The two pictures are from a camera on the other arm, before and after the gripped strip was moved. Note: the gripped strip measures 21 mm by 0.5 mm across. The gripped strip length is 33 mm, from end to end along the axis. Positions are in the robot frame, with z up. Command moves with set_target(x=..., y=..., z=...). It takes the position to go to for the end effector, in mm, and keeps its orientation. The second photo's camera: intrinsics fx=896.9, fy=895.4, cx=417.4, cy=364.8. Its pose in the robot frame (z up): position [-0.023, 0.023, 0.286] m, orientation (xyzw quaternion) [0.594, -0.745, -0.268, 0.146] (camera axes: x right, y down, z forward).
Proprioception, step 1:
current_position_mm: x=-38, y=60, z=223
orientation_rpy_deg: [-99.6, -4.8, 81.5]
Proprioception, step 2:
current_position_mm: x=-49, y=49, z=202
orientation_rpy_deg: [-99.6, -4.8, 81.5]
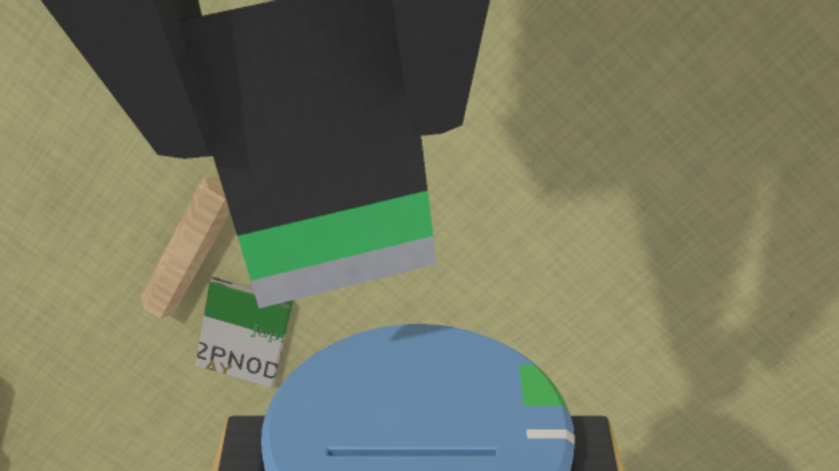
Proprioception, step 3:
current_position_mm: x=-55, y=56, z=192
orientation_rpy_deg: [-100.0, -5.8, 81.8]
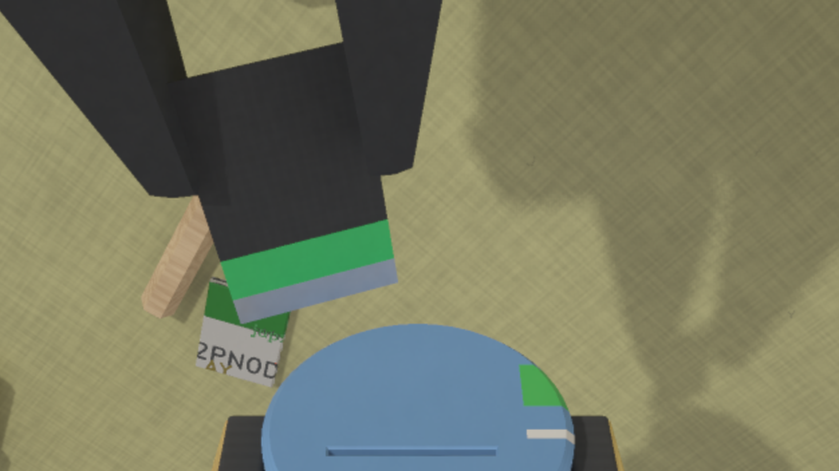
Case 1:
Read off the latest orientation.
[-100.0, -5.8, 81.8]

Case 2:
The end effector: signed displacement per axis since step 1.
x=-17, y=-4, z=-31
